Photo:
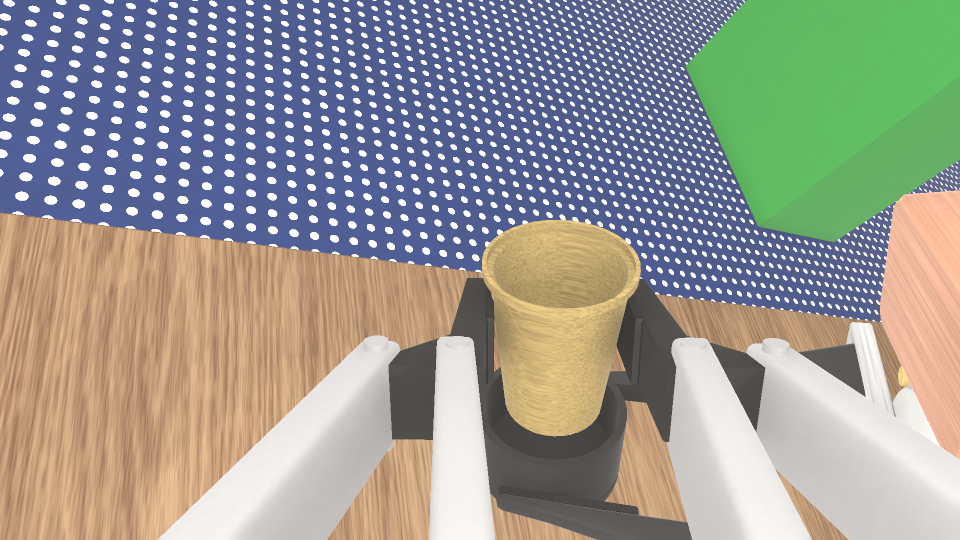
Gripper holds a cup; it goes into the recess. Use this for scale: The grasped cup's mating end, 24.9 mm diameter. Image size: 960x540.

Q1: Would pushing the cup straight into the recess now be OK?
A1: Yes. It's lined up and straight, so guide it straight in.
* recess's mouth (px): (551, 405)
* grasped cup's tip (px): (552, 399)
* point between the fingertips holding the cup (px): (554, 307)
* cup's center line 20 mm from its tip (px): (556, 341)
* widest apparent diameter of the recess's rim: 134 px
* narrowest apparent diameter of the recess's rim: 99 px
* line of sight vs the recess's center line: 43°
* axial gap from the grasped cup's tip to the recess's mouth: 5.1 mm
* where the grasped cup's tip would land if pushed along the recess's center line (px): (552, 412)
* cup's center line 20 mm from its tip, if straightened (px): (556, 341)
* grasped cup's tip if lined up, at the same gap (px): (552, 392)
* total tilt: 0°
